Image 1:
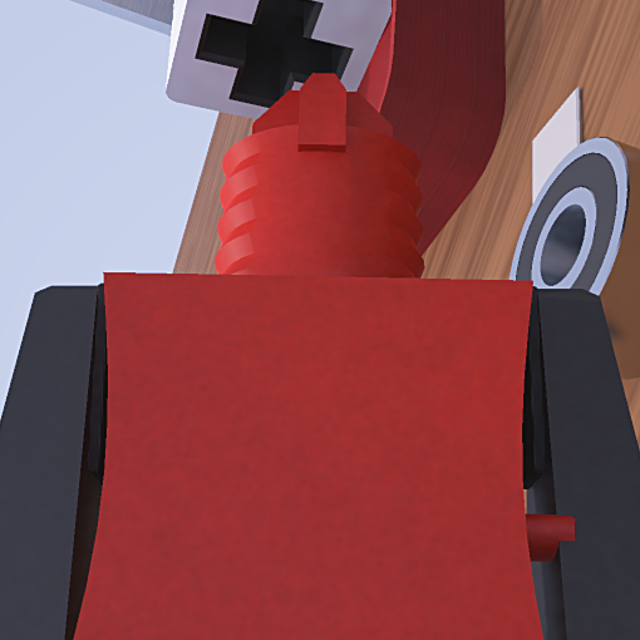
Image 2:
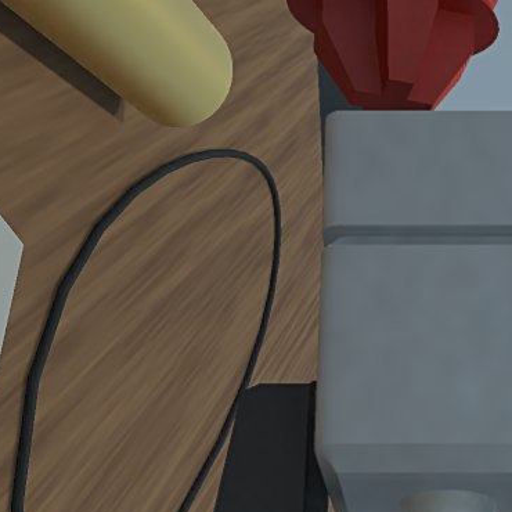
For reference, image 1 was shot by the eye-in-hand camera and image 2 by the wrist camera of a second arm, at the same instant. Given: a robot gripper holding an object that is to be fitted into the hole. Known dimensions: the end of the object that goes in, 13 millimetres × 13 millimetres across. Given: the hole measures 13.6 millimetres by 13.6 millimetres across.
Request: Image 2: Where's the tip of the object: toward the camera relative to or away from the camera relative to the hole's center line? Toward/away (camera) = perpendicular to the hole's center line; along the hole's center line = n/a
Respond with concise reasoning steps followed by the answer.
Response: Image 2: tip at [391, 104], hole at [448, 178]
Image 1: tip at [323, 99], hole at [273, 53]
Let g be the gap along the axis, d the offset away from image 2's camera, and s the offset to the right in image 2
s ≈ -4.8 mm
In image 2 it looks 5.9 mm out along the axis: 0.85 g - 0.53 d - 0.01 s = 5.9
In image 1 it looks 3.9 mm out along the axis: 0.69 g + 0.71 d - 0.14 s = 3.9
Solving: g = 6.1 mm, d = -1.3 mm
Answer: Toward
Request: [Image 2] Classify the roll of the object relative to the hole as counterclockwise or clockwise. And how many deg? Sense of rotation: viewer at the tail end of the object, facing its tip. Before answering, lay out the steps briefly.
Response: Across its tip, its midline runs from [352, 97] to [429, 112]
Matched to the hole, that would run from [351, 104] to [431, 105]
So it's rolled about 16° counterclockwise
Answer: Counterclockwise, 16°
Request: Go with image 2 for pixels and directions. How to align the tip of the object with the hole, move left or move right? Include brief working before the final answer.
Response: Tip at [391, 104], hole at [448, 178]
Gap along the axis ≈ 6.1 mm
Pushed straight in, it lands at [390, 168]
Its miss has a component of 57.8 px left
Scale that way ≈ 12.09 px/mm
Offset = 57.8 / 12.09 = 4.8 mm
Answer: Right
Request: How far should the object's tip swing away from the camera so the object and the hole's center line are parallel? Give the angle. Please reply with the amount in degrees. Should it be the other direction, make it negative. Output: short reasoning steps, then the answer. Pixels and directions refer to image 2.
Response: Tip at [391, 104]
10 mm back along its center line: [394, 4]
If it were straight, that would be at [393, 4]
The difference has a component of 0.3 px toward the camera
At about 7.96 px/mm, that's 0.3 / 7.96 = 0.0 mm
Its tail end leans asin(0.0 / 10) = 0° that way
Answer: 0
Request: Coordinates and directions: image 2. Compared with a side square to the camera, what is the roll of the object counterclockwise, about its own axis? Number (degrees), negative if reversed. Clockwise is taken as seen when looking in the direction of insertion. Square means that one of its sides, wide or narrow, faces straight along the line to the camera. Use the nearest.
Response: 13
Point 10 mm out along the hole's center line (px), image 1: [271, 130]
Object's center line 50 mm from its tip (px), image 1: [311, 590]
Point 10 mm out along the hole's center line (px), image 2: [448, 75]
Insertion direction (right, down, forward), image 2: [0.00, 0.96, -0.29]
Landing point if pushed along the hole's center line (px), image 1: [323, 53]
